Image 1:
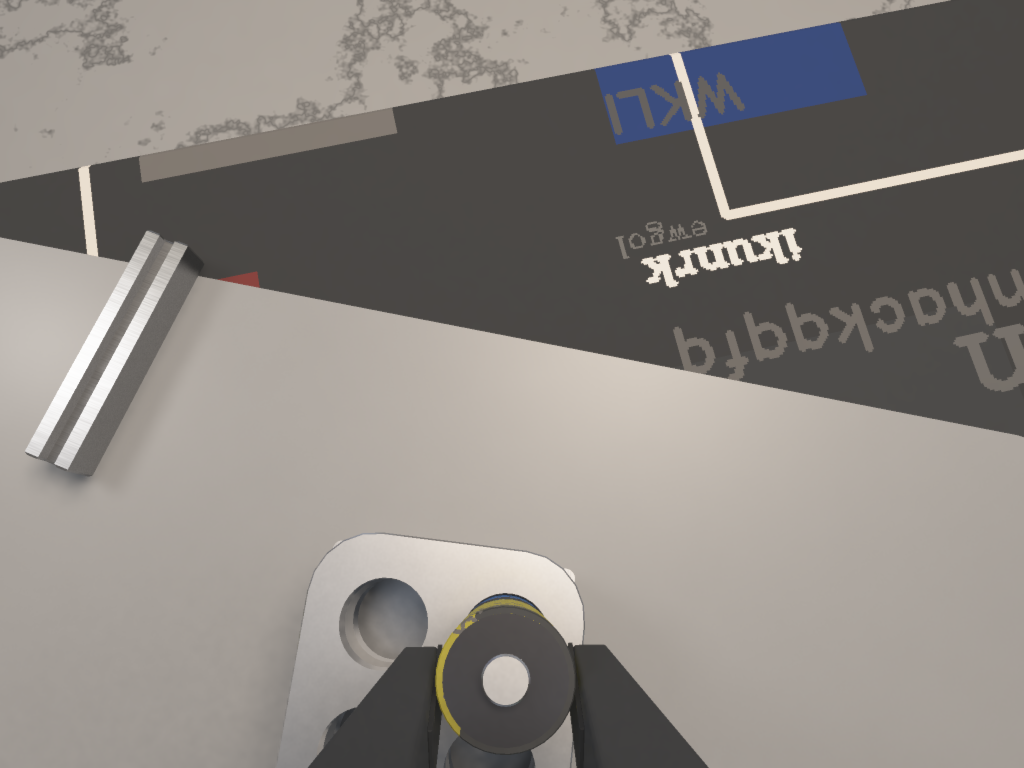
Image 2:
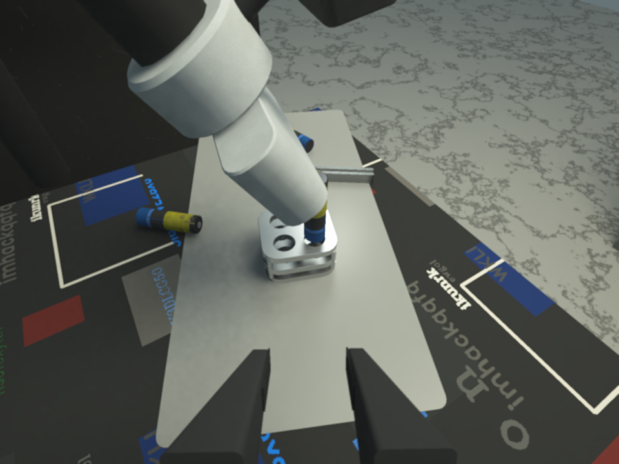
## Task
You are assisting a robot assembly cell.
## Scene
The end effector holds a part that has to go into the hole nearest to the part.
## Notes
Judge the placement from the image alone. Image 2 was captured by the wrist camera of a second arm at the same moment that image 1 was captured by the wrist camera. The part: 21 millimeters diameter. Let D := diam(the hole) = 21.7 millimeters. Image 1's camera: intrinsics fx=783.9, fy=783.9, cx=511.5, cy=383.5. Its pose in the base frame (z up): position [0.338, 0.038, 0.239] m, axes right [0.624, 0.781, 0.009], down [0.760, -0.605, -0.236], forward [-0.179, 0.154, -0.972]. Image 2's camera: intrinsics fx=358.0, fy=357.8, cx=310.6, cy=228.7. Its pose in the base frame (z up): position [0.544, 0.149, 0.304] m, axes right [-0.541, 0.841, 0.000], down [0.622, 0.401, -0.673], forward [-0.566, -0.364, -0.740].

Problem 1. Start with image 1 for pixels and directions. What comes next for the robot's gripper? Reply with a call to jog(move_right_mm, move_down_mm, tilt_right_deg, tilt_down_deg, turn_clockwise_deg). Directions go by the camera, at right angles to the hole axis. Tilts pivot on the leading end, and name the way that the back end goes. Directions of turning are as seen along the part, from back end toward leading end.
jog(0.1, 0.0, 0, 0, 0)
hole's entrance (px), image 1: [505, 639]
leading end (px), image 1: [505, 641]
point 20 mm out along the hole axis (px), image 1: [505, 646]
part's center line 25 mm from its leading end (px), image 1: [505, 651]
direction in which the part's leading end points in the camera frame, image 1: [-0.01, 0.24, 0.97]
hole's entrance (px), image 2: [314, 238]
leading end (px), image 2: [314, 234]
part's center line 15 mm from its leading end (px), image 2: [314, 224]
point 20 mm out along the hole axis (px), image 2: [314, 224]
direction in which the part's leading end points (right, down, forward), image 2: [0.00, 0.67, 0.74]
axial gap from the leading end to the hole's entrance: 5.0 mm
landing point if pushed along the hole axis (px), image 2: [314, 238]
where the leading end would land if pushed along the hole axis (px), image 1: [505, 639]
